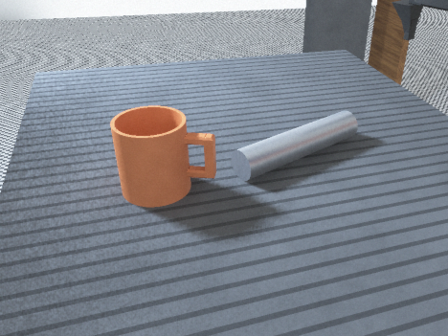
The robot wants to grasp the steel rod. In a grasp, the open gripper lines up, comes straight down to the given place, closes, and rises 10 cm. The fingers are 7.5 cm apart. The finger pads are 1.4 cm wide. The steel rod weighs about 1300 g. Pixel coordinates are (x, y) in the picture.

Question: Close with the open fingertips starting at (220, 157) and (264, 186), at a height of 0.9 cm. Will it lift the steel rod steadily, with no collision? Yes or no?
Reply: No
